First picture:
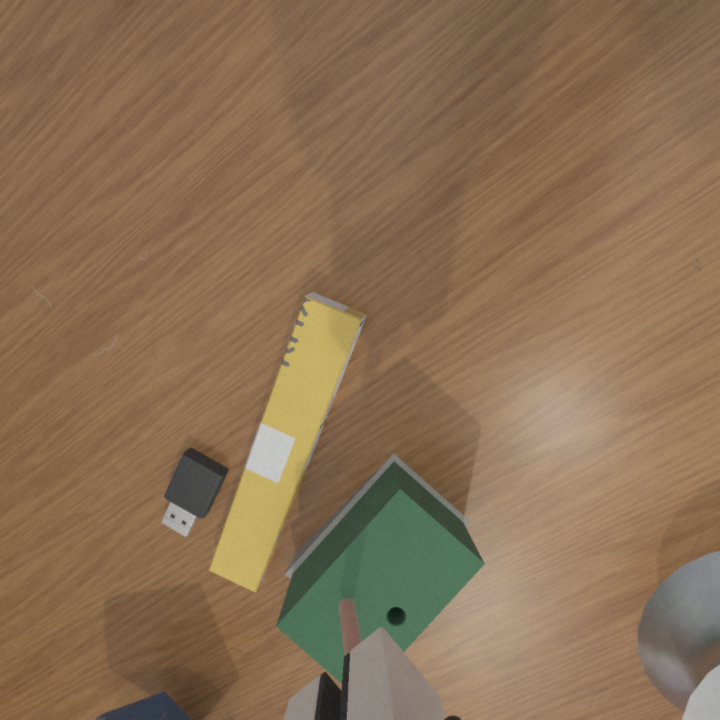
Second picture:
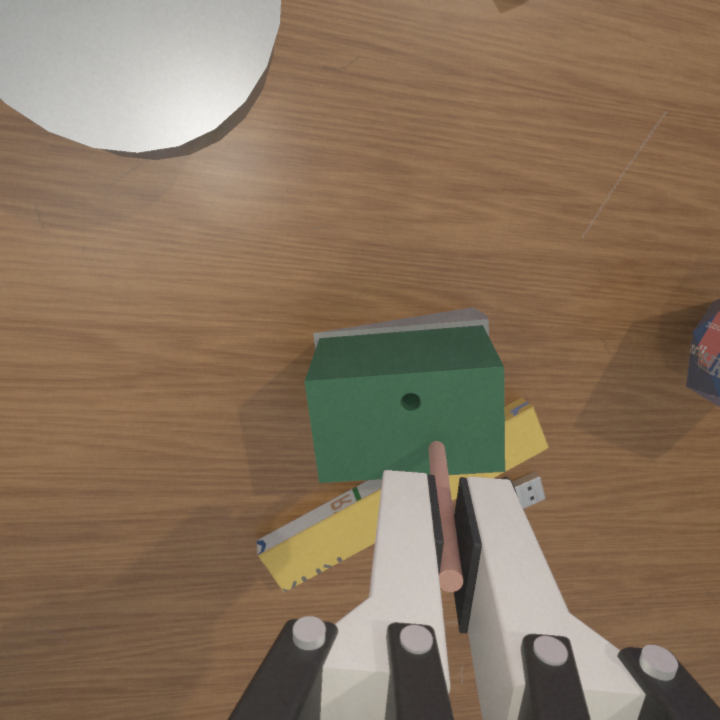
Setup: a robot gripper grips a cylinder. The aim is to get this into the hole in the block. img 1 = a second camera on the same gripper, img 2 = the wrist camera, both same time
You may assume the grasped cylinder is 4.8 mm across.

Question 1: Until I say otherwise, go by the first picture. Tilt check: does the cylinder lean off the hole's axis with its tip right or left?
left
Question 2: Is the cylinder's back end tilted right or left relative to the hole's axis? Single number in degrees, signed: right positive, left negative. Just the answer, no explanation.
6.5
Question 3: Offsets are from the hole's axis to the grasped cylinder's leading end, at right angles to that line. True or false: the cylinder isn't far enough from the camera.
True
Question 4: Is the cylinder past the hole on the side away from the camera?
No
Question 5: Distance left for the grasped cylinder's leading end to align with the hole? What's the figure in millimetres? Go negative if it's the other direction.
-15.0
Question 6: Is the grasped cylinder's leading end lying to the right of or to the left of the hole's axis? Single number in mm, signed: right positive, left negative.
-15.0
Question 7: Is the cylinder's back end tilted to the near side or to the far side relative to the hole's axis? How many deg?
far side, 3.6 degrees
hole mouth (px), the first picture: (396, 616)
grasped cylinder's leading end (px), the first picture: (346, 605)
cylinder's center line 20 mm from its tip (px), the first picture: (352, 645)
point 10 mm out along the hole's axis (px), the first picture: (397, 633)
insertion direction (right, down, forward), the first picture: [0.01, -0.04, 1.00]
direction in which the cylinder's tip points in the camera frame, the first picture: [-0.10, -0.10, 0.99]
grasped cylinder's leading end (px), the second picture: (436, 448)
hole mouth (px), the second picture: (410, 402)
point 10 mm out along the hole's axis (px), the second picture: (412, 417)
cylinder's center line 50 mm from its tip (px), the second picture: (446, 540)
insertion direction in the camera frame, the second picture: [0.05, -0.36, 0.93]
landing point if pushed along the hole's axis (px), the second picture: (435, 444)
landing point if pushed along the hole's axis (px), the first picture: (346, 601)
